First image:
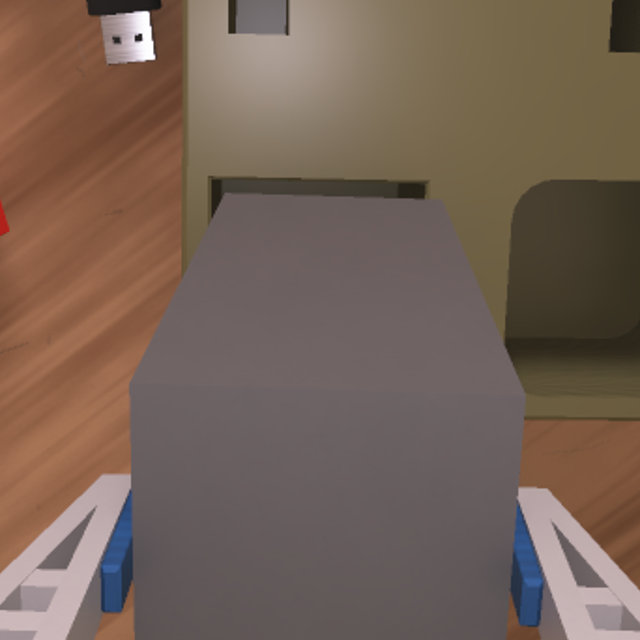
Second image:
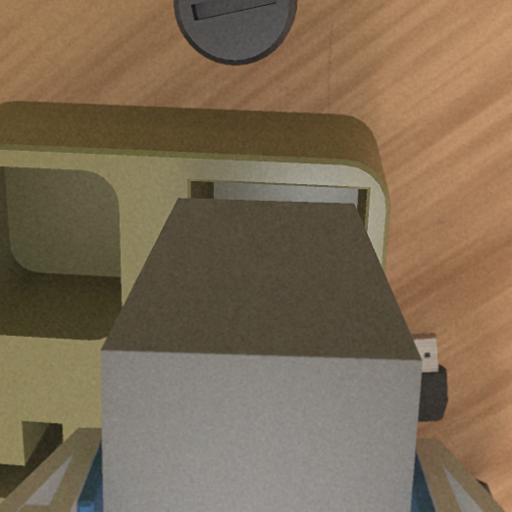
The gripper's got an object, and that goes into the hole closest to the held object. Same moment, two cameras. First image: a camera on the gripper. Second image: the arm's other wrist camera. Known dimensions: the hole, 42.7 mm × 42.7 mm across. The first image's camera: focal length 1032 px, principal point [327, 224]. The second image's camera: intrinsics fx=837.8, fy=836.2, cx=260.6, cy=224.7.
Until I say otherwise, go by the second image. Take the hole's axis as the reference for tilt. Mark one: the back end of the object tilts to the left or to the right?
right
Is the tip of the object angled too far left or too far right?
Too far left
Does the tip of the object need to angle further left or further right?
Further right
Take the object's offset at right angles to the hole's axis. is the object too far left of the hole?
yes
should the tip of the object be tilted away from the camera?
no
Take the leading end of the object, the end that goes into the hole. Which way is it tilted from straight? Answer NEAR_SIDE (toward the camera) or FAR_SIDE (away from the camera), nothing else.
FAR_SIDE
